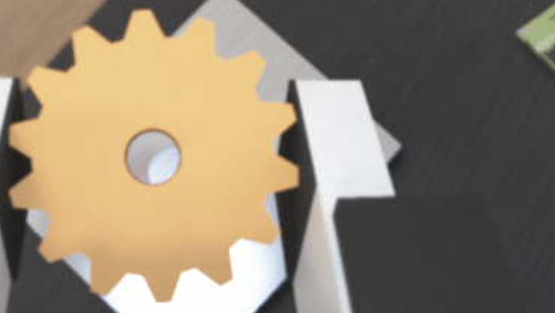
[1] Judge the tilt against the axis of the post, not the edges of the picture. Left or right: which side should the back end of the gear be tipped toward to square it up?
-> Left
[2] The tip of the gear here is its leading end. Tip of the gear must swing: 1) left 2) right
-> 2
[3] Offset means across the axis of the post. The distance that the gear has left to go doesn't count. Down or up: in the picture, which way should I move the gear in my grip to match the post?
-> down
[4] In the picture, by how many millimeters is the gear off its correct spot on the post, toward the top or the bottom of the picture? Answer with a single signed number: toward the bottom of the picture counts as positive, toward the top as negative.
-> -2 mm
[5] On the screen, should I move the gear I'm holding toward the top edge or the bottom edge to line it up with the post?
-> bottom
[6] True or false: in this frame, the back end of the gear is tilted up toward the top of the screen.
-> False
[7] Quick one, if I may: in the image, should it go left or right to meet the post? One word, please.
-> right
